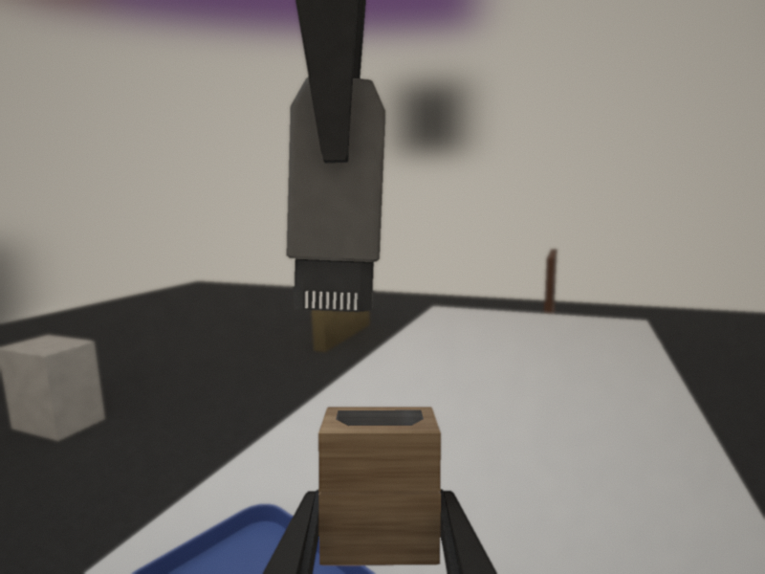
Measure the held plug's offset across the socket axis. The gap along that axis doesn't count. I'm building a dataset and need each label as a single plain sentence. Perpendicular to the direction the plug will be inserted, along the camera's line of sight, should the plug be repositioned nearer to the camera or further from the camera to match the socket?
It should be repositioned nearer to the camera.
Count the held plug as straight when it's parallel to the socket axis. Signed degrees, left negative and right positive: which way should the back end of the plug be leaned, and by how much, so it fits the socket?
-2°
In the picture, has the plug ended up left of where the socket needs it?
Yes
